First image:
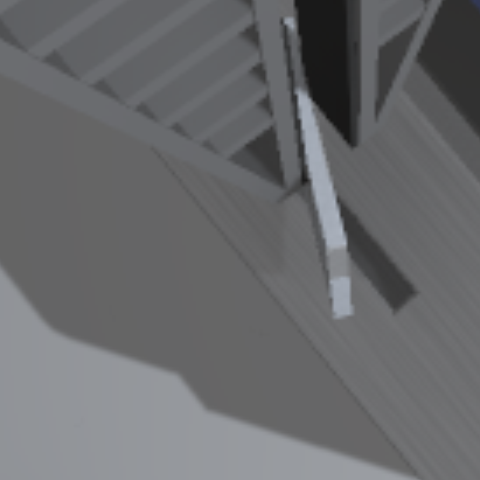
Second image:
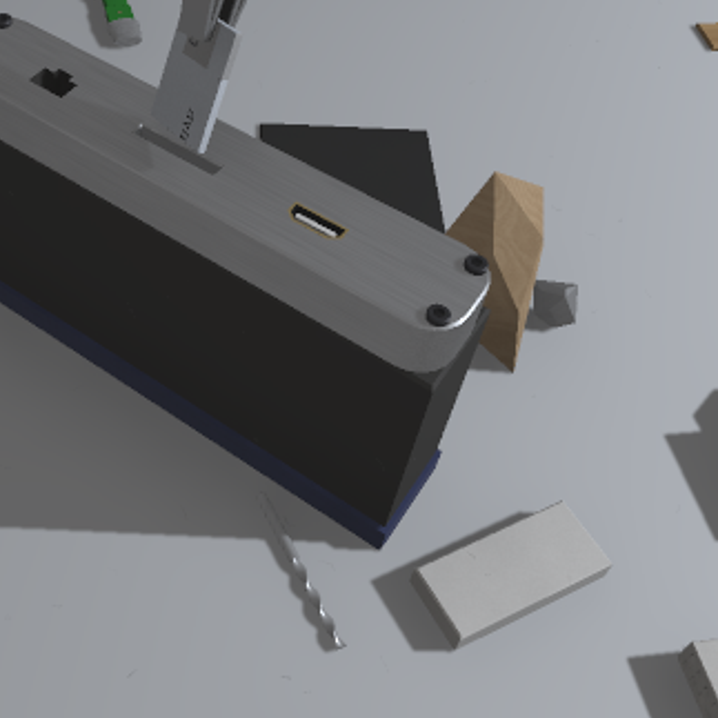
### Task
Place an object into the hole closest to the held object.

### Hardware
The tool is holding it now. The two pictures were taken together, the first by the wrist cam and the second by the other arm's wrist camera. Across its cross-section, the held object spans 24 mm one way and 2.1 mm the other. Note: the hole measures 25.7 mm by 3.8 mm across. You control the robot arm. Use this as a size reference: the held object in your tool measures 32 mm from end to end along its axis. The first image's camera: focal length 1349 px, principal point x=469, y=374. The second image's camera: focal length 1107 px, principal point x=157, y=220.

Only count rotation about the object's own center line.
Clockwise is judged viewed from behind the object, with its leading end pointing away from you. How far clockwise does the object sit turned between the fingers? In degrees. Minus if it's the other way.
25
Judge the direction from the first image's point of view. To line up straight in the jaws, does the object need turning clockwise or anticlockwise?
anticlockwise
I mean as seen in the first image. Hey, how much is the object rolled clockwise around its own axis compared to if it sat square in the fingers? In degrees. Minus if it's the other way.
25
